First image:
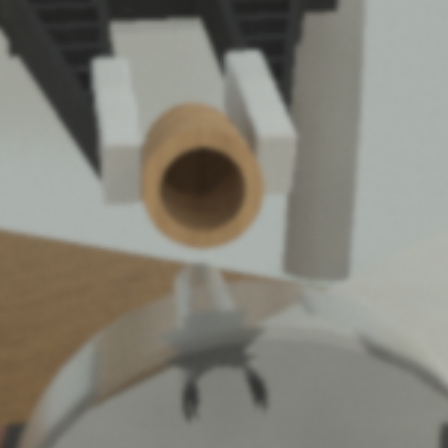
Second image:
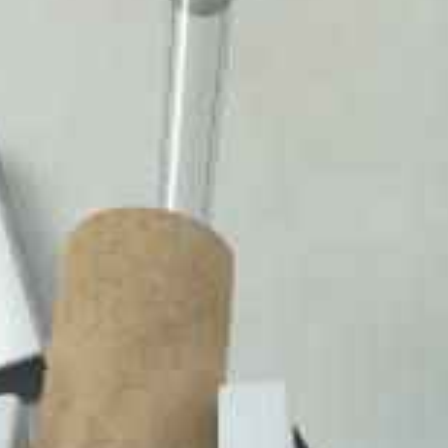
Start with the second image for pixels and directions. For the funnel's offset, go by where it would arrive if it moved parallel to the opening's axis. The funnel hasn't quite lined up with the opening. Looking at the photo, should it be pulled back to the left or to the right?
It should be pulled back to the left.

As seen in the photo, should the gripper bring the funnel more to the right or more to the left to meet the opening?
It should bring it more to the left.

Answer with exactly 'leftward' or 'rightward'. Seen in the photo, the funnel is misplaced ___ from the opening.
rightward

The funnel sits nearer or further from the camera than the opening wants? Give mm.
Further, 10 mm.
